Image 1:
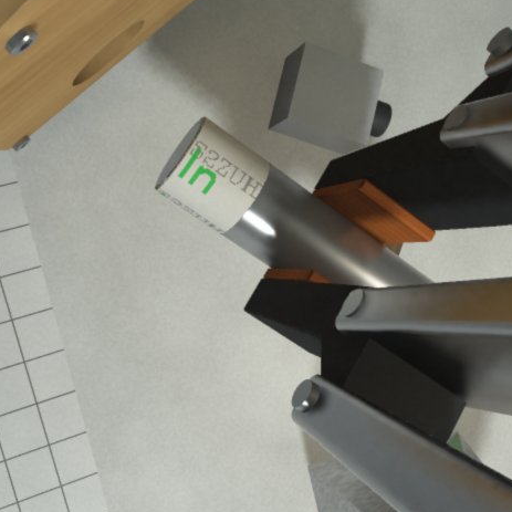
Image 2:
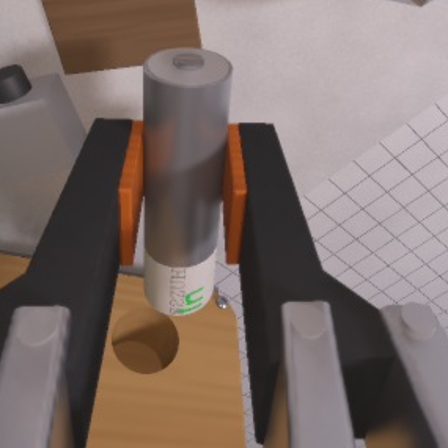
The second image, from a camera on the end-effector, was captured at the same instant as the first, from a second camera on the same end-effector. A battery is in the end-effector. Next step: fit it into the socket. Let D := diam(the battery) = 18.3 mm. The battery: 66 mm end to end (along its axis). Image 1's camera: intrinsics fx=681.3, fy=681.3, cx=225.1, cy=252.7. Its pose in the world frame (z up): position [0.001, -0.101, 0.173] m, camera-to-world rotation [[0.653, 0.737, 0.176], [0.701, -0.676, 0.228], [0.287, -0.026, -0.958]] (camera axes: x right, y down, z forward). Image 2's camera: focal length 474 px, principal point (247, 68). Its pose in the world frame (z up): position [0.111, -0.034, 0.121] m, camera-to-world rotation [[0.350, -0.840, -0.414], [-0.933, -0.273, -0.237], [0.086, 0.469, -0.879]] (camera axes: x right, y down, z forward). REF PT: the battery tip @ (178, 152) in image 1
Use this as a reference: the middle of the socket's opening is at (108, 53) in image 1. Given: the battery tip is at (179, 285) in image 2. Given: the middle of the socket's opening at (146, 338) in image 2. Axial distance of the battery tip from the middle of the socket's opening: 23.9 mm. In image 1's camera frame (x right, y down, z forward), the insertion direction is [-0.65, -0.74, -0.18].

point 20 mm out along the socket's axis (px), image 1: (174, 130)
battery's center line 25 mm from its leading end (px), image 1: (273, 218)
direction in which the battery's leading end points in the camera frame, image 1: [-0.81, -0.54, -0.25]
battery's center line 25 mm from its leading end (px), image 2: (182, 213)
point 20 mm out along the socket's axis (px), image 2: (165, 293)
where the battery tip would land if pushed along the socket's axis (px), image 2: (154, 339)
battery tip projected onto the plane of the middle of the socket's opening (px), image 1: (99, 61)

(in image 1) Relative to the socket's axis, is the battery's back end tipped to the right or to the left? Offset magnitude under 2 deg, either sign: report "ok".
right

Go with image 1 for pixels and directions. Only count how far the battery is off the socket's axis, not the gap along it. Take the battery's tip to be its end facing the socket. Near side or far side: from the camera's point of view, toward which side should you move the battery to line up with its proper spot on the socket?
Far side

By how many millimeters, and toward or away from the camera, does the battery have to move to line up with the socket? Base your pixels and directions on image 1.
0.7 mm away from the camera.

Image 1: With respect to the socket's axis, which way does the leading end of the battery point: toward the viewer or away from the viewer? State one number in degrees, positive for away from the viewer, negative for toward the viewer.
-6

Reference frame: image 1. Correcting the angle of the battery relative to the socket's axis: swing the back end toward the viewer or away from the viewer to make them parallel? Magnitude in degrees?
6 deg toward

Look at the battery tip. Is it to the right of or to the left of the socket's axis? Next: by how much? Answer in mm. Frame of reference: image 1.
2.4 mm left

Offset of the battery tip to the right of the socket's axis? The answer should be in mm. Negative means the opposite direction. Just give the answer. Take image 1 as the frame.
-2.4

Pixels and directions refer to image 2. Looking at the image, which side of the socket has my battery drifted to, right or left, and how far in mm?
Right, 2.4 mm

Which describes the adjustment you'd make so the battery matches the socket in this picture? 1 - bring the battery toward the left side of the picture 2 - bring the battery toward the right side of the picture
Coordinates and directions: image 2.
1

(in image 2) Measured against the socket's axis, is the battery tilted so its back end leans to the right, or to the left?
left

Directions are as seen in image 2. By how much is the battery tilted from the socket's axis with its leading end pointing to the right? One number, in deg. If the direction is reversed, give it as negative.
15

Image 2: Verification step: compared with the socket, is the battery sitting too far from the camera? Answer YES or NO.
YES
